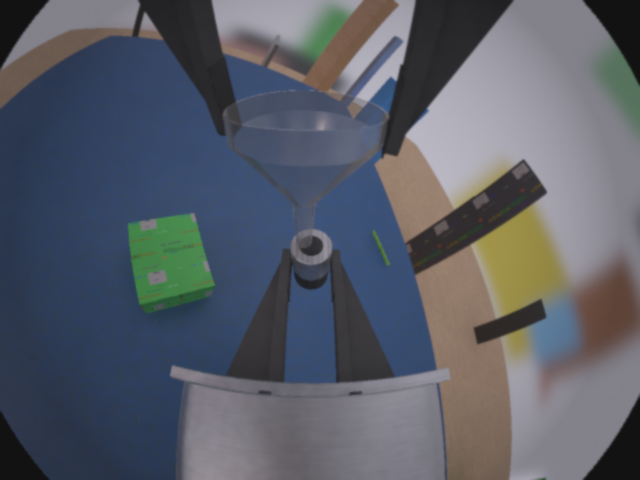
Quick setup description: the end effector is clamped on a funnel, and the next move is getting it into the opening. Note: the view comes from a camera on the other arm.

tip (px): (303, 242)
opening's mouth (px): (311, 245)
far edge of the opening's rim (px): (311, 235)
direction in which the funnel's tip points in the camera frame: [-0.05, 0.66, 0.75]
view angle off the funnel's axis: 41 deg
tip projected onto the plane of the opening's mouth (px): (303, 242)
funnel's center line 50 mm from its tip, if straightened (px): (301, 168)
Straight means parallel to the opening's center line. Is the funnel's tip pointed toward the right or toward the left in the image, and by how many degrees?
Toward the left, 2°
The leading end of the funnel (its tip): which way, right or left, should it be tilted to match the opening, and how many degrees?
Right, 2°
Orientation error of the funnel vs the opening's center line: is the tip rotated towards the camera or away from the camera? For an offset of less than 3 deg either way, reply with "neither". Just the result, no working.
towards
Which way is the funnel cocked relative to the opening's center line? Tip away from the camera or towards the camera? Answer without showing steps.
towards
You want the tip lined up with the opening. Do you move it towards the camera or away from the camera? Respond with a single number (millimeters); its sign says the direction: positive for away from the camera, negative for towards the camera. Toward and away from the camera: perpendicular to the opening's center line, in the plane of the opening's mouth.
-1.8
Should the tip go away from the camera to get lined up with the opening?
no
